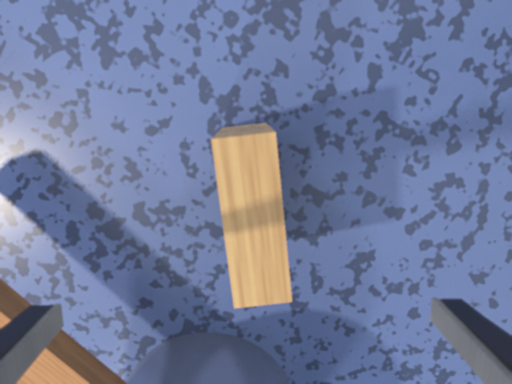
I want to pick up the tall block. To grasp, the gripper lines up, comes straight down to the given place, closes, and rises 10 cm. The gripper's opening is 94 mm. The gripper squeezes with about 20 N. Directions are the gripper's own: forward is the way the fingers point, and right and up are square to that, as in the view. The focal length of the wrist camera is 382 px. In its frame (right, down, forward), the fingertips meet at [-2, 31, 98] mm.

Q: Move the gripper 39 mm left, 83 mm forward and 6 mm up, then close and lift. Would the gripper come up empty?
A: Yes

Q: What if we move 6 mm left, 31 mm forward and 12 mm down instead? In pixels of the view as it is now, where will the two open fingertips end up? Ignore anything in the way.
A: [91, 297] and [367, 293]
